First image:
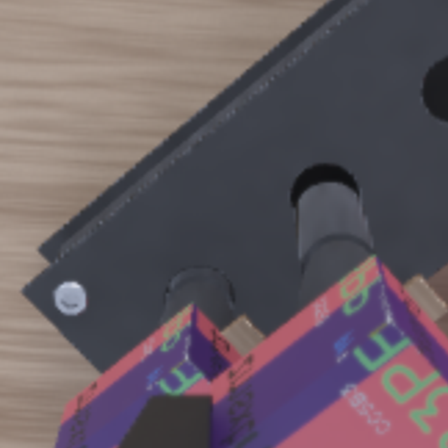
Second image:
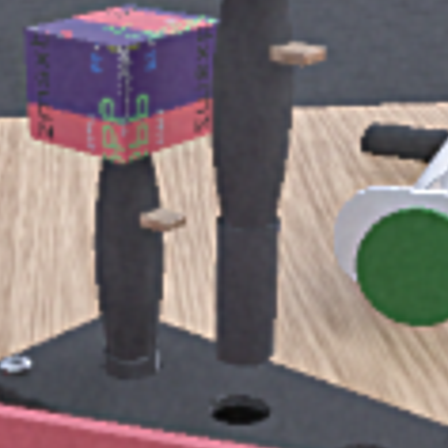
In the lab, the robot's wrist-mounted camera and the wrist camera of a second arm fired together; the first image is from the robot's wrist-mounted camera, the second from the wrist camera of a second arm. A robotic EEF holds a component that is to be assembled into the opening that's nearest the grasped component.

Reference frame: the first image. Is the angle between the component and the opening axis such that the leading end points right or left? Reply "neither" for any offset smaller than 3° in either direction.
neither
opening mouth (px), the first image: [325, 197]
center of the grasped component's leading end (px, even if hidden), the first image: [329, 214]
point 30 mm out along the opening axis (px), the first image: [339, 267]
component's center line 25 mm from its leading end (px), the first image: [341, 277]
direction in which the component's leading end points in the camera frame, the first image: [0.01, -0.36, 0.93]
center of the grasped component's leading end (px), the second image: [244, 353]
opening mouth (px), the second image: [239, 409]
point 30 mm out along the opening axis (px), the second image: [244, 235]
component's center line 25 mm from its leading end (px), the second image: [248, 203]
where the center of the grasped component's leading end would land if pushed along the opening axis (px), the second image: [242, 409]
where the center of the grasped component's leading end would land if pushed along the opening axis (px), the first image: [324, 193]
